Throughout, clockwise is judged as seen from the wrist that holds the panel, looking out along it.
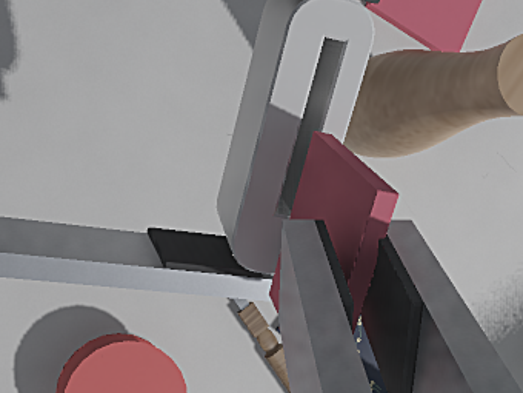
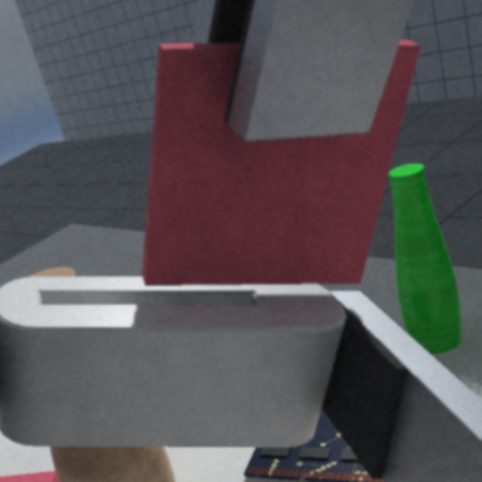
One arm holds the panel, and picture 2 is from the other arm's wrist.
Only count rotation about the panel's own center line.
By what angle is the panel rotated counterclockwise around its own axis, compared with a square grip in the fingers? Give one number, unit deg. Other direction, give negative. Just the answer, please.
-13
